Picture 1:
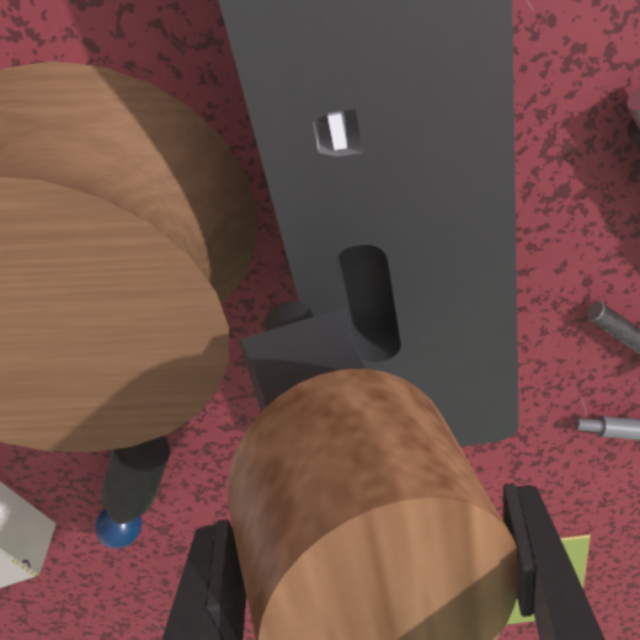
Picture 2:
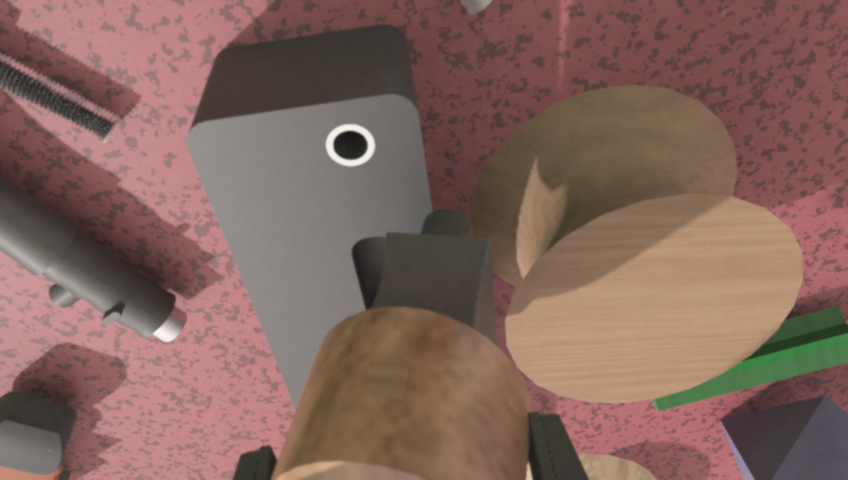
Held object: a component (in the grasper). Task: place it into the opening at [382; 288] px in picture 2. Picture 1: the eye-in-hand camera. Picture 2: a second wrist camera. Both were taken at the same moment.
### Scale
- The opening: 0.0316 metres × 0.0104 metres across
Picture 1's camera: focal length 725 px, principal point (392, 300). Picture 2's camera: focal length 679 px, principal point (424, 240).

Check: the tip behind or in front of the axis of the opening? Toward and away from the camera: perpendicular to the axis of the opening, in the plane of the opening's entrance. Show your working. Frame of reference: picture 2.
Picture 2: tip at (452, 260), opening at (382, 288)
Picture 1: tip at (297, 359), opening at (369, 307)
Let g be the gap along the axis, d the offset away from picture 2's camera, and s the offset to the right in picture 2
s ≈ 16.4 mm
In picture 2 it looks -5.4 mm out along the axis: 0.7 g + 0.71 d - 0.05 s = -5.4
In picture 1 it looks 9.7 mm out along the axis: 0.64 g - 0.77 d + 0.02 s = 9.7
Solving: g = 3.1 mm, d = -9.6 mm
Answer: In front
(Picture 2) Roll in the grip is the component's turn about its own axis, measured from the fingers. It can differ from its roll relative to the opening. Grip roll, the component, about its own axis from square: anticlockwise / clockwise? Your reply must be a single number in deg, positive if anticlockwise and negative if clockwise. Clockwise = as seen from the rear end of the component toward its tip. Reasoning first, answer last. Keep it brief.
Across its tip, its midline runs from (431, 258) to (474, 261)
Square in the fingers, that would run from (431, 258) to (474, 261)
So it's rolled about 0°
Answer: 0
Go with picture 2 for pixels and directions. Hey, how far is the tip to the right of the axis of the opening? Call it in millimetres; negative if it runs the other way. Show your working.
Tip at (452, 260), opening at (382, 288)
Gap along the axis ≈ 3.2 mm
Pushed straight in, it lands at (451, 250)
Its miss has a component of 71.9 px to the right
Scale that way ≈ 4.39 px/mm
Offset = 71.9 / 4.39 = 16.4 mm
Answer: +16.4
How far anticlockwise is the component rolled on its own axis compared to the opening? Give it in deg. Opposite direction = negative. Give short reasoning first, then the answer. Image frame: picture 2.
Across its tip, its midline runs from (431, 258) to (474, 261)
Matched to the opening, that would run from (431, 259) to (474, 261)
So it's rolled about 1° clockwise
Answer: -1
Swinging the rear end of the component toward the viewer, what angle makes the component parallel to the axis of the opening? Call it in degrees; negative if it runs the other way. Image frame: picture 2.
+3
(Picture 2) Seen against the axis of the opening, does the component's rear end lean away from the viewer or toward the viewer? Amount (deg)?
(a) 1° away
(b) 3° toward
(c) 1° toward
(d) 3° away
d
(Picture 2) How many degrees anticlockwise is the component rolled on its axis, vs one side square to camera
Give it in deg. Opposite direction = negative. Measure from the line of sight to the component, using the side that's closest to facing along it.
+13
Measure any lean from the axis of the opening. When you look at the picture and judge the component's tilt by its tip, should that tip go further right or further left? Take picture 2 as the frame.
The tip should go further left.
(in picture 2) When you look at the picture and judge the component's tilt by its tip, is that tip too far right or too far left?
The tip is too far right.
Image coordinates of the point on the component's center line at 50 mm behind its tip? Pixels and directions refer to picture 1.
(370, 549)
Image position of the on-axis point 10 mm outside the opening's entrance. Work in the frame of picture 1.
(372, 339)
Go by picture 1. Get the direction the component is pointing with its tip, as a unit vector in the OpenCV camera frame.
[-0.33, -0.54, 0.77]
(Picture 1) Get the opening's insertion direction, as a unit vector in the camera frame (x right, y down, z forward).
[-0.08, -0.63, 0.77]
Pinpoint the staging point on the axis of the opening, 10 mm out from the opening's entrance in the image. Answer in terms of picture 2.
(384, 319)
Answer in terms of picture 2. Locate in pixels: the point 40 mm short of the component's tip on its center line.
(418, 418)
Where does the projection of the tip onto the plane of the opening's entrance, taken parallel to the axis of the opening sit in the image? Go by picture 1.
(297, 348)
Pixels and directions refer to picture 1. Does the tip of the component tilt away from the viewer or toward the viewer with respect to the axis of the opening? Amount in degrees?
Away, 5°
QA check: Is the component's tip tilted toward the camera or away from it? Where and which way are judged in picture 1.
The tip is tilted 5° away from the camera.
